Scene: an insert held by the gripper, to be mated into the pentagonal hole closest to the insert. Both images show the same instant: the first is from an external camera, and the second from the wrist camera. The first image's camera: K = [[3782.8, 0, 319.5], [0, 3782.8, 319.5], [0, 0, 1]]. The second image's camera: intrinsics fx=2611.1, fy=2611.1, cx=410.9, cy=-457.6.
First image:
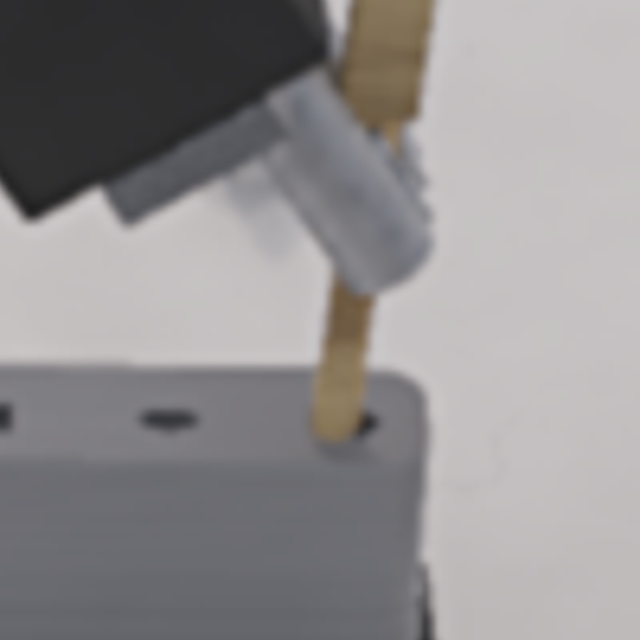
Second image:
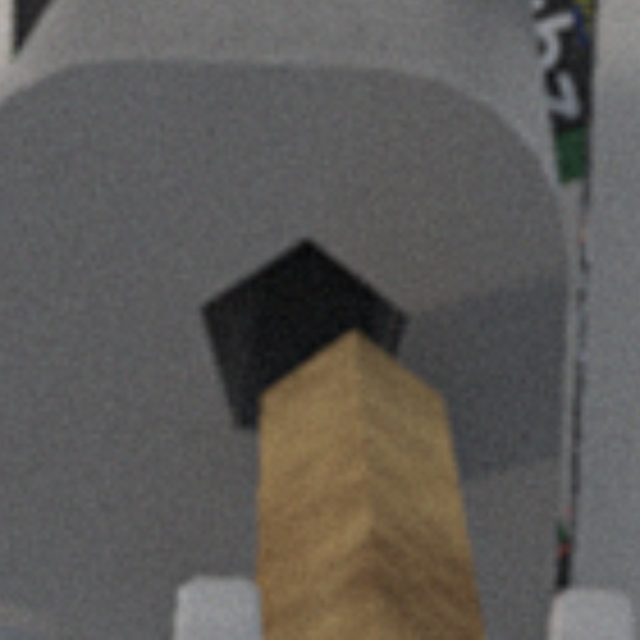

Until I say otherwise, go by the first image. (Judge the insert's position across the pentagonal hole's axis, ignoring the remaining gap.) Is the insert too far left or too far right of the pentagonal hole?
left

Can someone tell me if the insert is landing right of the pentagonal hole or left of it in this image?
It's landing left of it.

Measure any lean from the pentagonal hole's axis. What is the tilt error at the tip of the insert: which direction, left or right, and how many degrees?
Left, 4°

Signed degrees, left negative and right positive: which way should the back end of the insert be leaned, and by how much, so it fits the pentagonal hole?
-4°

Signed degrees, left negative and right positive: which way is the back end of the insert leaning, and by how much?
+4°

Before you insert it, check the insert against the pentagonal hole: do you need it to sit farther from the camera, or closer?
Farther

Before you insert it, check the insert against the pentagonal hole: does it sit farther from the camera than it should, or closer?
Closer

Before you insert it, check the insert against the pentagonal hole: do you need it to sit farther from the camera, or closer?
Farther

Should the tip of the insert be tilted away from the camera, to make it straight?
No

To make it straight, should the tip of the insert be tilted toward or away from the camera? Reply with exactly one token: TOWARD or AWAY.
TOWARD
